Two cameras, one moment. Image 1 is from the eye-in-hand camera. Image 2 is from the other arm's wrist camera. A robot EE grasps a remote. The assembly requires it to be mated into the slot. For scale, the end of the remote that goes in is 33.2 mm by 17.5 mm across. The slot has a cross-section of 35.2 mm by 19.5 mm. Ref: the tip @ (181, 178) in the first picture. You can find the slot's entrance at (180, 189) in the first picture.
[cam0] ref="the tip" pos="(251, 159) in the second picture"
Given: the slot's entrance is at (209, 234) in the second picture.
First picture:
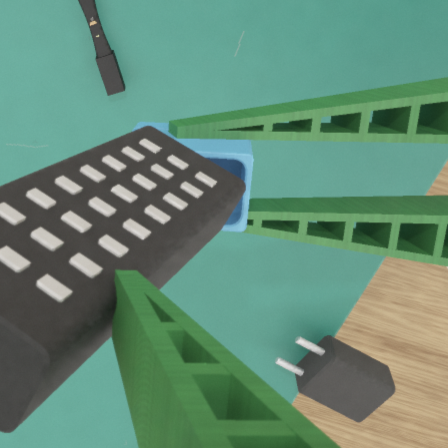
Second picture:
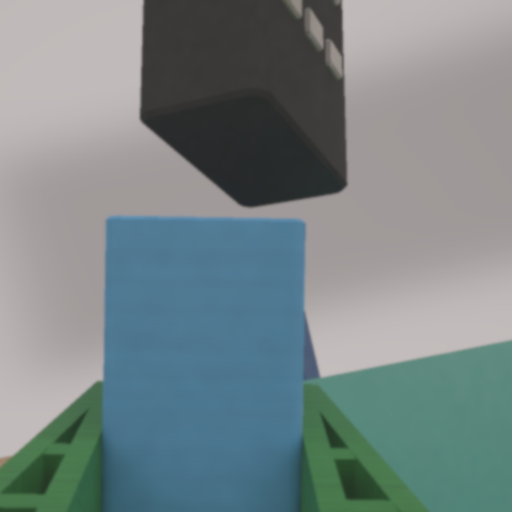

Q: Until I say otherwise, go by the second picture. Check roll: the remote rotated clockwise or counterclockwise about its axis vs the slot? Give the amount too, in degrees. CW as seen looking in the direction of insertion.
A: clockwise, 25°

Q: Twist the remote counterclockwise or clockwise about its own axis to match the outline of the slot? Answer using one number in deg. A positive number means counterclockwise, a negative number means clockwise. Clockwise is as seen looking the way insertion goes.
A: 25

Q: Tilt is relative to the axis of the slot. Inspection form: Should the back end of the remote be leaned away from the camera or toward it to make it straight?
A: The back end should be leaned 14° toward the camera.

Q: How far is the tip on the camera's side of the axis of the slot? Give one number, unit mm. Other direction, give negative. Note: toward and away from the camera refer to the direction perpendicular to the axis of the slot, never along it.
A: 0
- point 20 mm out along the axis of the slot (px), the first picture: (176, 206)
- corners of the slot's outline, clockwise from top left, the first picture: (122, 153), (246, 160), (240, 226), (119, 216)
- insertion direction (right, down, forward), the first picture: [0.25, -0.29, 0.92]
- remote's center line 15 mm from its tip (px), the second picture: (251, 58)
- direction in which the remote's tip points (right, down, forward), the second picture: [0.00, 0.97, -0.24]
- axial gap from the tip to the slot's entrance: 10 mm
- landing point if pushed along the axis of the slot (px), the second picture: (250, 234)
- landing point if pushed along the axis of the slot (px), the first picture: (183, 171)
